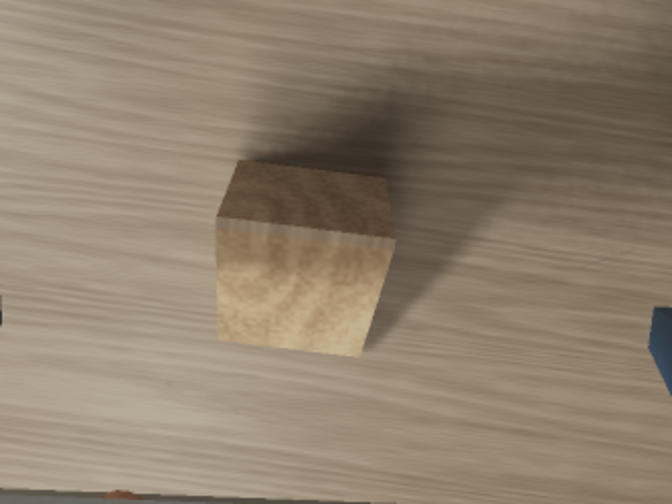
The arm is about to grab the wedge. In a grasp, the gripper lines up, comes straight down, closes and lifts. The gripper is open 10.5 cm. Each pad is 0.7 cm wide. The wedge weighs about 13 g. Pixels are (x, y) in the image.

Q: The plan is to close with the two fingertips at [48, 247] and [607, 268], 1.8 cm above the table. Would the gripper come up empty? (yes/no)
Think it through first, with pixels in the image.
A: Way in: clear.
The fingers overlap it by 1.0 cm from their tips.
Width at the pads: 3.1 cm
Once gripped, the pads press on it about 5° from head-on.
Weight: about 13 g
Center of mass: [301, 255], 0.3 cm horizontally from the middle of where it's gripped
The pads can hold that.
Answer: no
